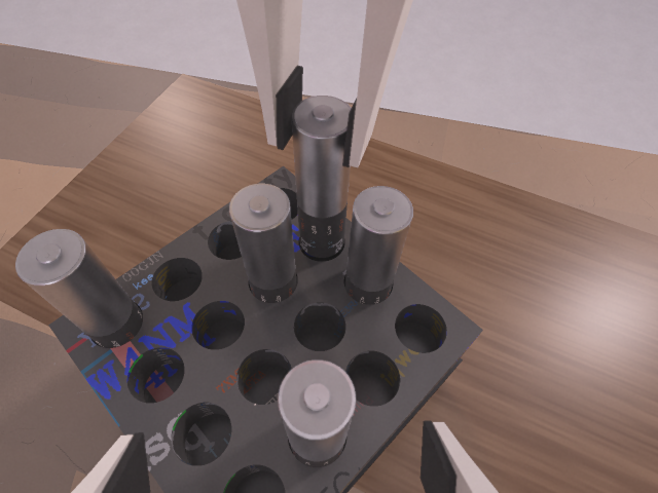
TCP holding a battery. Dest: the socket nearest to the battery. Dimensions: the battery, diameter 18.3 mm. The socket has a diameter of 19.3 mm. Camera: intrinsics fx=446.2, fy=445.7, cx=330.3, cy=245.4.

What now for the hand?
It's lined up and straight, so slide it straight in.
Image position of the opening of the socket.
[321, 241]
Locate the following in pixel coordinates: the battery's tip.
[321, 239]
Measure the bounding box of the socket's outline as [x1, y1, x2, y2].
[298, 222, 344, 261]
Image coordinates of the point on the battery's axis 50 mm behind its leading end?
[322, 152]
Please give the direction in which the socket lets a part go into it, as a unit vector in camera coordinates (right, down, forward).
[-0.02, 0.54, 0.84]
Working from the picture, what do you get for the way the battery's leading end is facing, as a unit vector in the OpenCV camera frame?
[-0.02, 0.54, 0.84]
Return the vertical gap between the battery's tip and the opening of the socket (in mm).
1.5 mm
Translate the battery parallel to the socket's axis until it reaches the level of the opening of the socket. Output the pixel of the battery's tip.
[321, 241]
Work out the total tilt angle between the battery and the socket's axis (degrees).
0 degrees
